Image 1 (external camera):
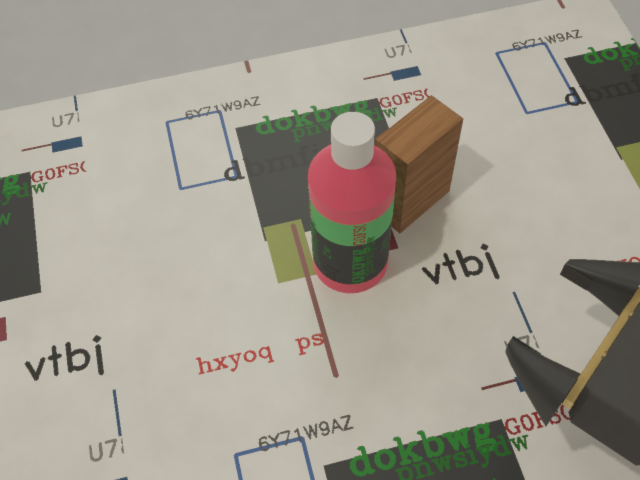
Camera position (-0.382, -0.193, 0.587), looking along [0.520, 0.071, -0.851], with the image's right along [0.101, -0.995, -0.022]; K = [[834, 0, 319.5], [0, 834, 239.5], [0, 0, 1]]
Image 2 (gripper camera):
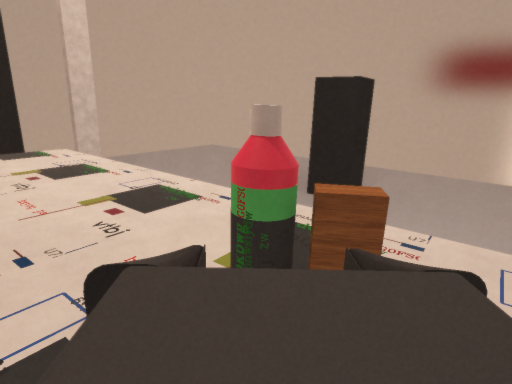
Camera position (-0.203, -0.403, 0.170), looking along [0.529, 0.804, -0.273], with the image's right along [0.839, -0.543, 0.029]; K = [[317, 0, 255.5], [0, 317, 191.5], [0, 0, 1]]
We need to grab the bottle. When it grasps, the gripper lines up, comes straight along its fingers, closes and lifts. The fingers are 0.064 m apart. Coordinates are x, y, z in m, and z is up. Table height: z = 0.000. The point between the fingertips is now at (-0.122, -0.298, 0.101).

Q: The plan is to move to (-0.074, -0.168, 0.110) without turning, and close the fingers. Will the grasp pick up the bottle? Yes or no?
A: No

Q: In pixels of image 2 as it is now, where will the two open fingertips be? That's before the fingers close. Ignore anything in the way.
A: (193, 172) and (267, 174)
